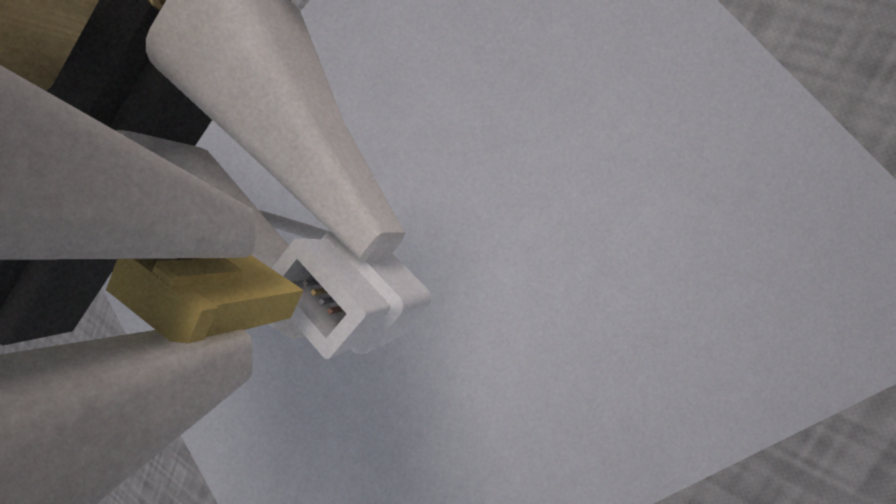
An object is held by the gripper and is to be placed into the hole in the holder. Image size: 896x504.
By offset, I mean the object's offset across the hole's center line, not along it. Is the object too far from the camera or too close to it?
Too far from the camera, by 4 mm.
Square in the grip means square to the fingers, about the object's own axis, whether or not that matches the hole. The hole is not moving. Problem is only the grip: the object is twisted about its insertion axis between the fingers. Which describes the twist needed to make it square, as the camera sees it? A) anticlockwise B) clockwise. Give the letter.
A
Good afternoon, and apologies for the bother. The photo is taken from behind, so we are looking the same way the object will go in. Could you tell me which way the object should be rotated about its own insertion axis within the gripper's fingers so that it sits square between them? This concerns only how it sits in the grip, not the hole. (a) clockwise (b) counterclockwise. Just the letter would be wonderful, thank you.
b
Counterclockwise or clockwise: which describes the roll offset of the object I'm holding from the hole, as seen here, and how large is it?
Counterclockwise, 14°.
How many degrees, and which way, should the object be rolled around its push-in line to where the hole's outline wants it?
14° clockwise.
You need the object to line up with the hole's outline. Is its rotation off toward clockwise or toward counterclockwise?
It's off toward counterclockwise.
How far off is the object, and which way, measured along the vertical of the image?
3 mm toward the top
